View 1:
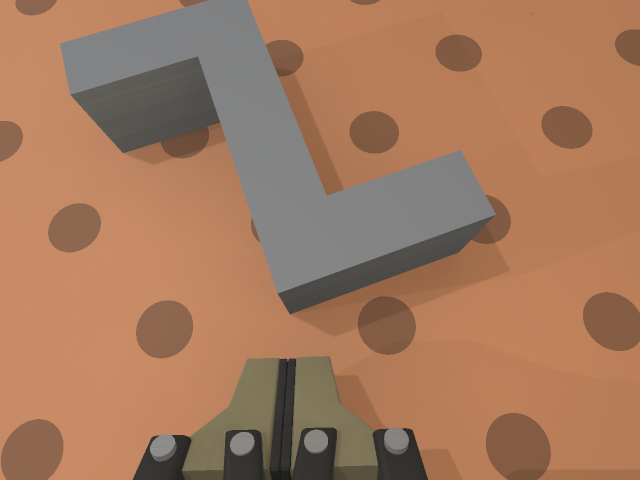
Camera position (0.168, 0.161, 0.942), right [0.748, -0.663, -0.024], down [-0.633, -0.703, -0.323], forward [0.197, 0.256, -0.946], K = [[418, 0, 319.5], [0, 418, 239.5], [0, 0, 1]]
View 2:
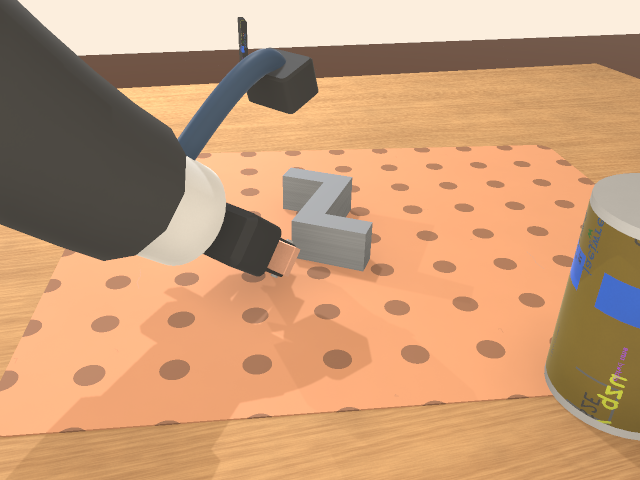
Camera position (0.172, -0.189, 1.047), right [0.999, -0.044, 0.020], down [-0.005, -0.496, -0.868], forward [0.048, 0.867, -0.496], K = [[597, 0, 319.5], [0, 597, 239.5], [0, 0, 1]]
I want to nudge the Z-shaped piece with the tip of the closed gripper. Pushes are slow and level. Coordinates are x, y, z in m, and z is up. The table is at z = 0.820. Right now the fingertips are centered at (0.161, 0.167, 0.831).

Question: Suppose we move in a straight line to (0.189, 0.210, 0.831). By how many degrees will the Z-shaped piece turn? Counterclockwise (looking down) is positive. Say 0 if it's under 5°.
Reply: 0

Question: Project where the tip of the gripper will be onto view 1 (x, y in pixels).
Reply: (270, 197)

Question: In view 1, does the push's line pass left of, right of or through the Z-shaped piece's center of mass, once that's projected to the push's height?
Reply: Through it

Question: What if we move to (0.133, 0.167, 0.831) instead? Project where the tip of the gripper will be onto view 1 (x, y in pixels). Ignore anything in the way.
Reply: (202, 464)

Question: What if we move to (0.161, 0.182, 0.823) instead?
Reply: (257, 340)
